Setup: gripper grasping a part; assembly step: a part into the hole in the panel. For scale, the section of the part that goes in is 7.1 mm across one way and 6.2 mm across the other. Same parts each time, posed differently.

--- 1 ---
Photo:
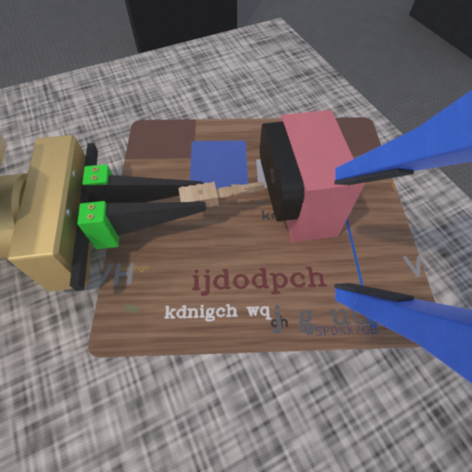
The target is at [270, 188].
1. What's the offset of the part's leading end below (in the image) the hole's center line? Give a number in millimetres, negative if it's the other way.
-2.8
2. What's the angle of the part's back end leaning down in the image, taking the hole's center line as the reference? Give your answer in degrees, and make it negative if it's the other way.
2.6

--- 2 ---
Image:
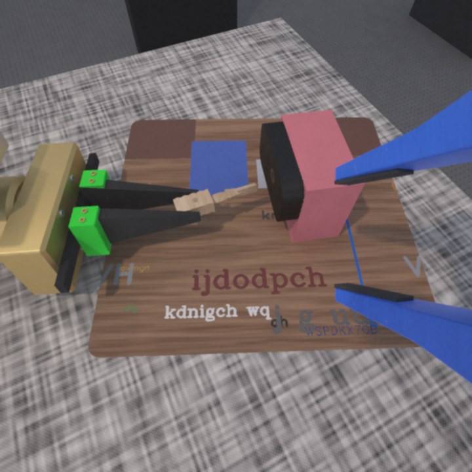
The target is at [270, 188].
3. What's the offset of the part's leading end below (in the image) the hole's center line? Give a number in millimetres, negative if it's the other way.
-3.0
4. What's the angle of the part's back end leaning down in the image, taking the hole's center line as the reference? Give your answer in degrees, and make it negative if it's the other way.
9.8
